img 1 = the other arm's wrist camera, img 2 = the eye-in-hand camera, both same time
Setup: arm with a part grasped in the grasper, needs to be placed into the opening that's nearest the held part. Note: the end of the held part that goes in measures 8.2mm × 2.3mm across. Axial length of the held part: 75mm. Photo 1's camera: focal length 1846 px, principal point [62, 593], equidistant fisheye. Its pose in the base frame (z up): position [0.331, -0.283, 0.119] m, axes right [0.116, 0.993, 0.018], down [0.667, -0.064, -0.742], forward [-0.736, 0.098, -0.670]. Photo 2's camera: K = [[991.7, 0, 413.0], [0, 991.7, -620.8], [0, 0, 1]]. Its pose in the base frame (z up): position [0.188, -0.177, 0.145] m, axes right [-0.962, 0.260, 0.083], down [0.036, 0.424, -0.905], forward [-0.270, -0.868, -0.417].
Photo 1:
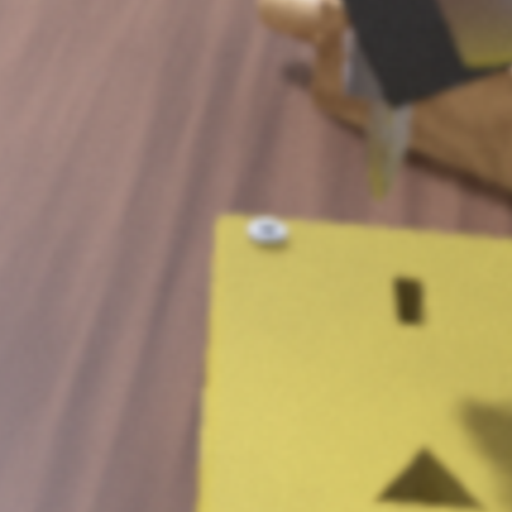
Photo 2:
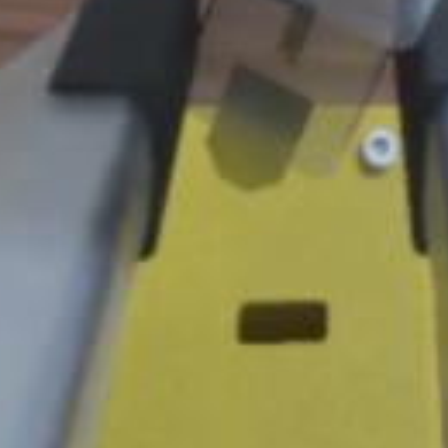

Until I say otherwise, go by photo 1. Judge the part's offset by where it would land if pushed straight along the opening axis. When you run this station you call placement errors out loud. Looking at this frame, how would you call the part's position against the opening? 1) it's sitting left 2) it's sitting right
1

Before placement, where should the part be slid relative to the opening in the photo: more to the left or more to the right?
It should be slid more to the right.

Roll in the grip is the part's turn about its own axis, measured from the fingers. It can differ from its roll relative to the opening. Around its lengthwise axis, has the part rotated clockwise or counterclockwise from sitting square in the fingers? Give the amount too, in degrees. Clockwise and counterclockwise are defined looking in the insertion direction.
19° clockwise

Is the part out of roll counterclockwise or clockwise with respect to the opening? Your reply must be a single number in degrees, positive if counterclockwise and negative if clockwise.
-19

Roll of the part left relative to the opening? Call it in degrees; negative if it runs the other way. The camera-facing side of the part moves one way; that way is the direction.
19

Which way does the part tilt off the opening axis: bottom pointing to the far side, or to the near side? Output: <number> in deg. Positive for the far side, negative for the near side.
-13

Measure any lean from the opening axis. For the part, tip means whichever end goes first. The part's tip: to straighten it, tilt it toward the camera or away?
Away, by 13°.

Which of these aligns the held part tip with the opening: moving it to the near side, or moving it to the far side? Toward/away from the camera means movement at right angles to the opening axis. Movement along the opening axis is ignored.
far side
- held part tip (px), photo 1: [382, 195]
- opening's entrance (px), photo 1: [411, 300]
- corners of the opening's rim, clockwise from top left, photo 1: [393, 276], [423, 278], [429, 326], [397, 323]
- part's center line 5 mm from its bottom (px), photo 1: [386, 145]
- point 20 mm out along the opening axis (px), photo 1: [436, 130]
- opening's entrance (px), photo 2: [282, 322]
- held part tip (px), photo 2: [235, 179]
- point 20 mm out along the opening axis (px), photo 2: [288, 211]
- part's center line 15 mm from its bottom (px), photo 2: [272, 88]
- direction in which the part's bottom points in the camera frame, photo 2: [-0.30, 0.87, 0.38]
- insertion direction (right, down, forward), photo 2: [-0.08, 0.90, 0.42]
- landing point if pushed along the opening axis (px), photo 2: [234, 261]
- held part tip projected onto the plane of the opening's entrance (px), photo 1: [364, 324]

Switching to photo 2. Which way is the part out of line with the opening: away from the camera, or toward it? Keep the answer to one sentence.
It is out of line away from the camera.

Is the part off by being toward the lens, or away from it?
Away from the lens, 5 mm.
